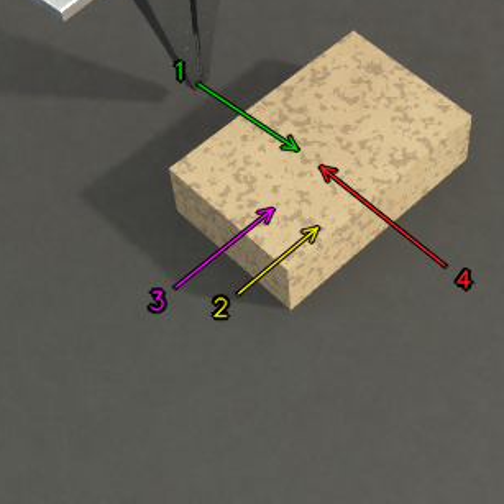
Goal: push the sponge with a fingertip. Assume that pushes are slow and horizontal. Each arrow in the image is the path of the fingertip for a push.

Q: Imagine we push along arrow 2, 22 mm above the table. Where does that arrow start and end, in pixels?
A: From (238, 293) to (317, 228)

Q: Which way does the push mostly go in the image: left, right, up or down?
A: right

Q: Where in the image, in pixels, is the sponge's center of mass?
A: (323, 163)

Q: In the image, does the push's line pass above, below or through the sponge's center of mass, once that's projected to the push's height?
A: Below it

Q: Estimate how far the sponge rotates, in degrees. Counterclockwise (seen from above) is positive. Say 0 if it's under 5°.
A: 12
